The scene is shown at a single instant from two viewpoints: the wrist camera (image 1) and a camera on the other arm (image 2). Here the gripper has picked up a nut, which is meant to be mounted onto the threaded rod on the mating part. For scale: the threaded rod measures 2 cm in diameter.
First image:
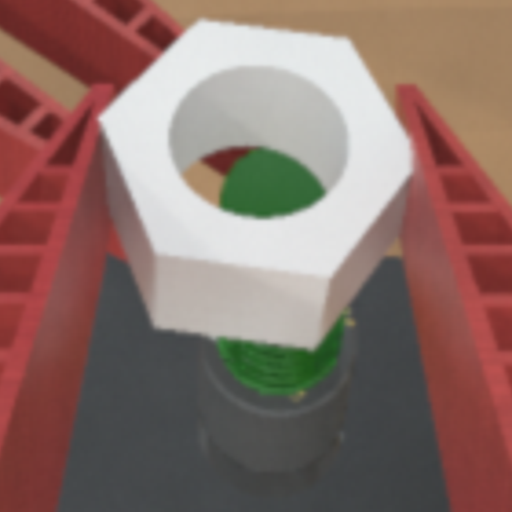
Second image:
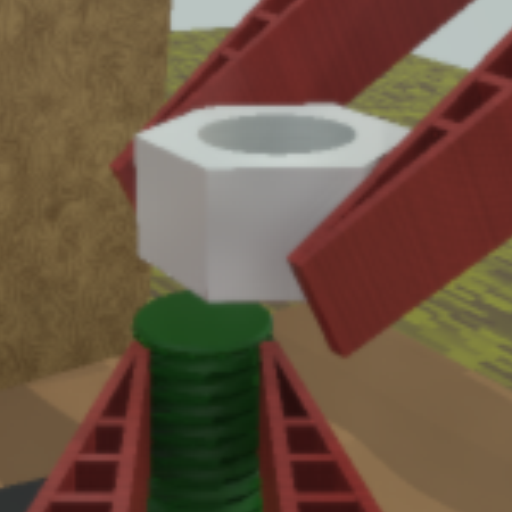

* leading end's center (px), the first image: [250, 216]
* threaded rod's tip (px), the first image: [291, 199]
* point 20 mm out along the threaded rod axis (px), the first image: [299, 110]
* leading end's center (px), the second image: [276, 255]
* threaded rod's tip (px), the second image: [203, 316]
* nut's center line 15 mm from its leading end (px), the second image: [276, 148]
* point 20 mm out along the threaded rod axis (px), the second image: [203, 177]
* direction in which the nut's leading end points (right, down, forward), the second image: [0.01, 0.97, 0.25]
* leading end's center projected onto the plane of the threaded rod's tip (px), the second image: [275, 316]
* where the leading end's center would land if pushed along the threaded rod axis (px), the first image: [248, 253]
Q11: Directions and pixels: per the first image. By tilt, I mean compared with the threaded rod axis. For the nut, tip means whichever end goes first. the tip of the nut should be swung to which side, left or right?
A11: right
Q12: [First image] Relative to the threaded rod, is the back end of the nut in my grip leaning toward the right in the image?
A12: Yes
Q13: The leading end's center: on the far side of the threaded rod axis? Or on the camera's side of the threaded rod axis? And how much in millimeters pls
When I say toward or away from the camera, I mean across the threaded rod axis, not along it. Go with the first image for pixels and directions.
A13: camera's side, 8.4 mm
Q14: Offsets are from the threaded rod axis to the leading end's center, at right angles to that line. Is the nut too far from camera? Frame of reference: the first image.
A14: No
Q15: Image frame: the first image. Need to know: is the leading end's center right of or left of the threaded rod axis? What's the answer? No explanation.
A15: left
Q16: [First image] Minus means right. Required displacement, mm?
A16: -5.1 mm
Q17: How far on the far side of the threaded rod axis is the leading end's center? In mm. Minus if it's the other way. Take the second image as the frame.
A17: +0.5
